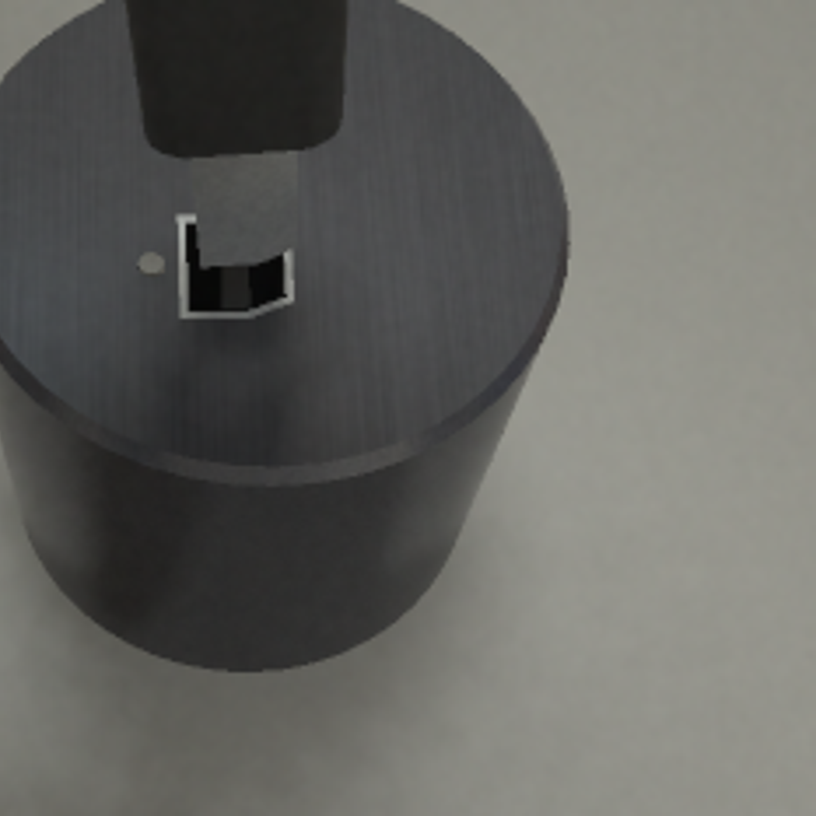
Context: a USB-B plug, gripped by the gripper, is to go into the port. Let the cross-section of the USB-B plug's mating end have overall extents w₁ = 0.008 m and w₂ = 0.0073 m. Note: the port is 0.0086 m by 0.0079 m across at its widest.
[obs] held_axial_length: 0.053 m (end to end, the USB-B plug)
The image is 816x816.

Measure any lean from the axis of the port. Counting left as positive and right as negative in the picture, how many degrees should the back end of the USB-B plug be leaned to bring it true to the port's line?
-5°
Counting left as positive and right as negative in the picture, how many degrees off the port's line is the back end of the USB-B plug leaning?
5°
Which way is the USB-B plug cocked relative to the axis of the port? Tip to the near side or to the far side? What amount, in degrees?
far side, 1°
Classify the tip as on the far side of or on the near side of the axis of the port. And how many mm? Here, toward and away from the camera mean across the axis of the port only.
0 mm
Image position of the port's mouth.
(235, 266)
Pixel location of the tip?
(247, 222)
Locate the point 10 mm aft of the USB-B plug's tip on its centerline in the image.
(242, 108)
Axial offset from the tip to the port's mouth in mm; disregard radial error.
5 mm
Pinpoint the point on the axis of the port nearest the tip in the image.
(238, 220)
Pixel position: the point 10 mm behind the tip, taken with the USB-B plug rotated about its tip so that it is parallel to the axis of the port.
(254, 107)
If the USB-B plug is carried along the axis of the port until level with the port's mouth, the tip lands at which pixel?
(244, 268)
